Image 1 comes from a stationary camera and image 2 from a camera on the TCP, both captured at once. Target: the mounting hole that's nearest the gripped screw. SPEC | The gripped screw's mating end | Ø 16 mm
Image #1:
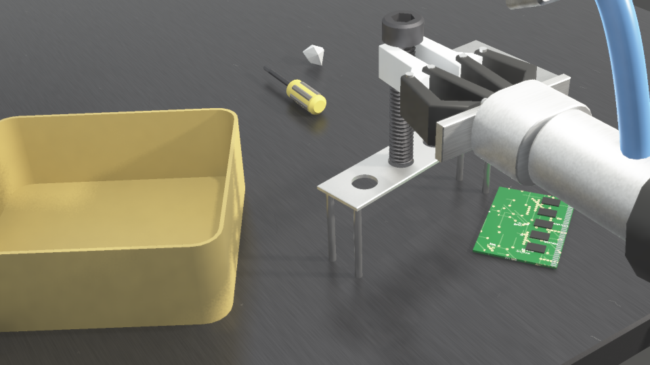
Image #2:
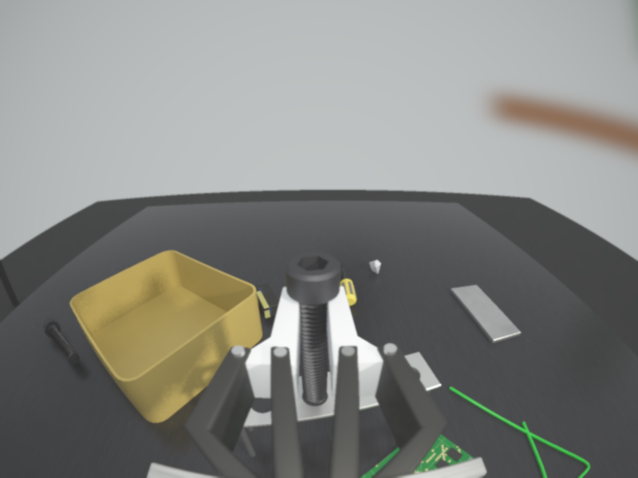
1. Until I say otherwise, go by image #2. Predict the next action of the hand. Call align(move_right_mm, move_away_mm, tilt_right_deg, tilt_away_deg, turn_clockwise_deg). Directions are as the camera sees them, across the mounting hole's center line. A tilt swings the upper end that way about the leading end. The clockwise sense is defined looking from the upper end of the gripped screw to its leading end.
align(0.0, 0.1, 0, 0, 0)
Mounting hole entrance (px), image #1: [400, 160]
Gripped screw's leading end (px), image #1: [401, 158]
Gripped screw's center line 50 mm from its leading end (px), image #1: [401, 90]
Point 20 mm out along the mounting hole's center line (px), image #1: [401, 134]
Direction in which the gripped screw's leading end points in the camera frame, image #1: [0.04, 0.83, 0.56]
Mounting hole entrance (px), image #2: [314, 395]
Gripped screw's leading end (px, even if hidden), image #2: [314, 394]
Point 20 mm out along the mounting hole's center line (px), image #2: [314, 377]
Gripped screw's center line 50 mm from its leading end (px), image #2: [313, 341]
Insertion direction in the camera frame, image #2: [0.00, 0.91, 0.41]
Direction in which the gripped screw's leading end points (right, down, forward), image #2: [0.00, 0.91, 0.41]
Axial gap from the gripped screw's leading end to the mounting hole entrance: 1.7 mm
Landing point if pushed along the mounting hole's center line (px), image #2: [314, 395]
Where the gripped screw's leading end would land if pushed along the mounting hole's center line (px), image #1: [401, 160]
